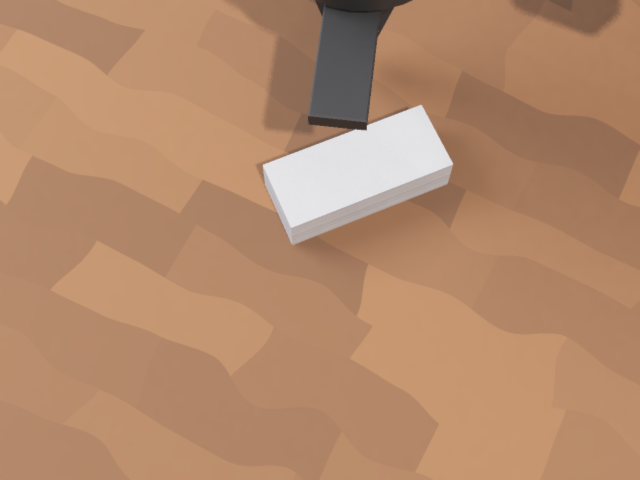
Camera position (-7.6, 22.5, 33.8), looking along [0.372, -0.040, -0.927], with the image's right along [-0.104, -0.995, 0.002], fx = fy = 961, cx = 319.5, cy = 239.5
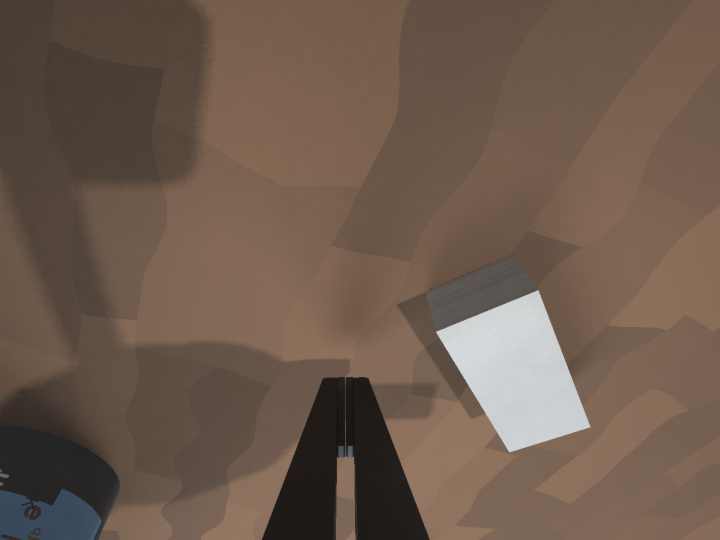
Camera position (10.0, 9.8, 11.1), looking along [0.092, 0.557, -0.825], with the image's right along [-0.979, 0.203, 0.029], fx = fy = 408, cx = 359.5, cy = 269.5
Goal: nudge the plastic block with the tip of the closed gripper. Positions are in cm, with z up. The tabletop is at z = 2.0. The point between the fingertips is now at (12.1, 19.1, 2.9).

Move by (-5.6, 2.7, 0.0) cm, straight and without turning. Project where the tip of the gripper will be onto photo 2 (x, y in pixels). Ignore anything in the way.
(535, 410)

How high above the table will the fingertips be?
0.9 cm

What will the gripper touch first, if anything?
The plastic block
